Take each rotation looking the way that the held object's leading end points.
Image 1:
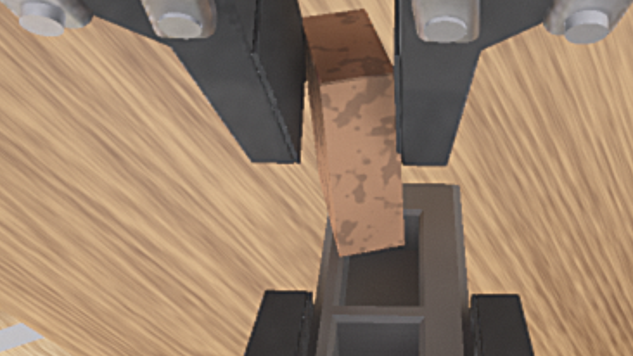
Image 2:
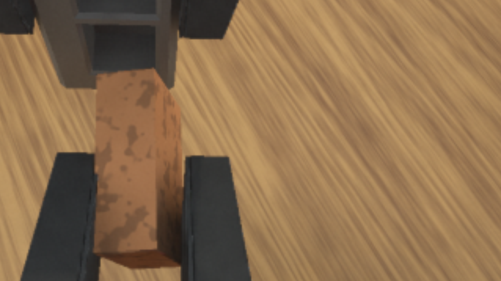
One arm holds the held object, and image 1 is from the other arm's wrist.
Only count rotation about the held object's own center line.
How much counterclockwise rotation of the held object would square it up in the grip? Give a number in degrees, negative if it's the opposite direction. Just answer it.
-14.9
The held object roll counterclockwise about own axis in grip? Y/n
Yes
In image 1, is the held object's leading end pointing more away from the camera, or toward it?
Away
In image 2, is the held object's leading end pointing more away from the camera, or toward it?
Away
